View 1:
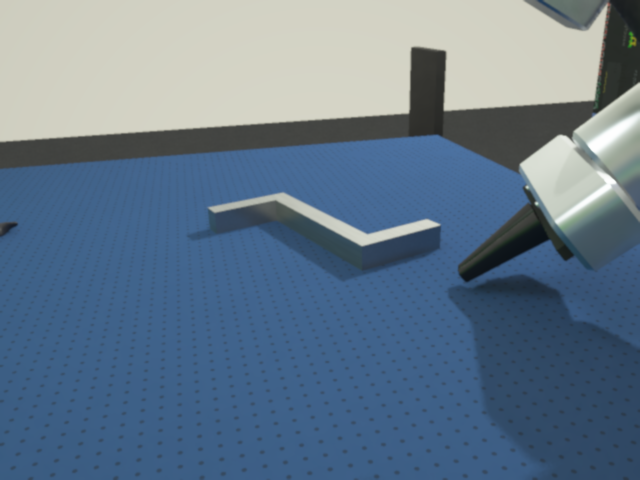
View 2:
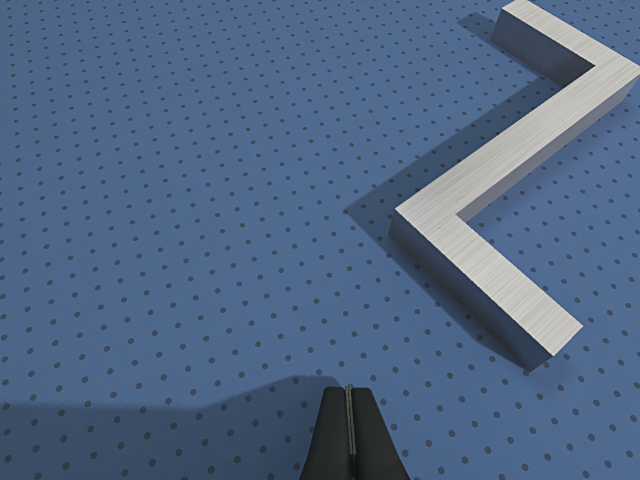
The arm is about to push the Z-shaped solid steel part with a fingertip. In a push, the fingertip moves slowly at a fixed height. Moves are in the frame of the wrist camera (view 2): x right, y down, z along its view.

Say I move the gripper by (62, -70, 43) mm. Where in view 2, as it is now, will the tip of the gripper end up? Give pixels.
(490, 195)

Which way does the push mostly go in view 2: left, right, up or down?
up

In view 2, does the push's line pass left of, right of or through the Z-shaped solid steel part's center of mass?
Through it

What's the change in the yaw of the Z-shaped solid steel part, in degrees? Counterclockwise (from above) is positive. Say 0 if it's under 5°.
0
